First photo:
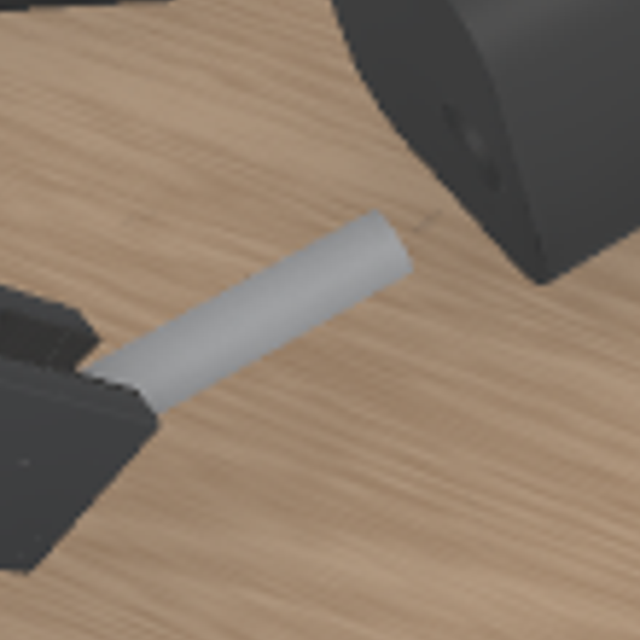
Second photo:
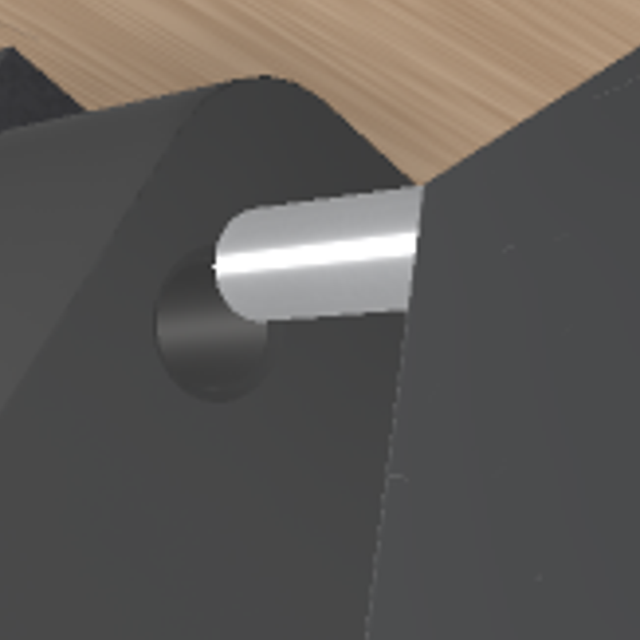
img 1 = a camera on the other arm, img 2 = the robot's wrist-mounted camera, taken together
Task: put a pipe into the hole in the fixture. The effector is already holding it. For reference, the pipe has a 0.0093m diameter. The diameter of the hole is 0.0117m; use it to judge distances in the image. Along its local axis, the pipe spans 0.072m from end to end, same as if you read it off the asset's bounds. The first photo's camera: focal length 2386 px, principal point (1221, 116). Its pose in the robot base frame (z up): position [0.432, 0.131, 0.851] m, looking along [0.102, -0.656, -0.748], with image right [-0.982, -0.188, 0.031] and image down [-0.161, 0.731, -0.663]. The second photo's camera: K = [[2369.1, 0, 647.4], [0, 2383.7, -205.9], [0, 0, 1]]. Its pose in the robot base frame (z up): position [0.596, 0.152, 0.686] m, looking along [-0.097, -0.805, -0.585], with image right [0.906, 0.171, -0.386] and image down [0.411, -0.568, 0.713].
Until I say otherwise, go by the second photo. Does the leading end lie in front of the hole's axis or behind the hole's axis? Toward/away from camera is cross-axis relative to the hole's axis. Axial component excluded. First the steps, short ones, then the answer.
The second photo: leading end at (261, 264), hole at (220, 322)
The first photo: leading end at (393, 240), hole at (472, 147)
Let g be the gap along the axis, d the offset away from the second photo's camera, and s the offset downward in the second photo
s ≈ -4.5 mm
In the second photo it looks 3.6 mm out along the axis: 0.55 g + 0.84 d + 0.02 s = 3.6
In the first photo it looks 14.2 mm out along the axis: 0.98 g + 0.21 d - 0.03 s = 14.2
Solving: g = 15.6 mm, d = -5.8 mm
So: in front
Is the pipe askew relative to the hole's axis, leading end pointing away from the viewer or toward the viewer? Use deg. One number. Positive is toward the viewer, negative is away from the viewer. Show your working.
If it were straight, the pipe would be seen about 34° from end-on
It's seen about 36° from end-on
Its back end leans 36 - 34 = 2° away from the viewer, so its leading end points toward the viewer
So: +2
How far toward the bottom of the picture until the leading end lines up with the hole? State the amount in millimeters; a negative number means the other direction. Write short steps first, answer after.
Leading end at (261, 264), hole at (220, 322)
Gap along the axis ≈ 15.6 mm
Pushed straight in, it lands at (161, 276)
Its miss has a component of 51.8 px toward the top of the picture
Scale that way ≈ 11.5 px/mm
Offset = 51.8 / 11.5 = 4.5 mm
So: +4.5
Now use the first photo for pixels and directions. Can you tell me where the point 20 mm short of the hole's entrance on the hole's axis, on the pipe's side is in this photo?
(334, 225)
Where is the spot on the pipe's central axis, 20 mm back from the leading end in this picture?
(245, 322)
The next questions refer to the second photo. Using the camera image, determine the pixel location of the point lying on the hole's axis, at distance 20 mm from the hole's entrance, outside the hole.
(352, 310)
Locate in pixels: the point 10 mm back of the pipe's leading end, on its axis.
(334, 256)
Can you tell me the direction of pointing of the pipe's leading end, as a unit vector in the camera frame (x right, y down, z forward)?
[-0.70, 0.20, 0.68]
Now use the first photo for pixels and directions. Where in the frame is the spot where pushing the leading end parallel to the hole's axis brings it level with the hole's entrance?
(501, 179)
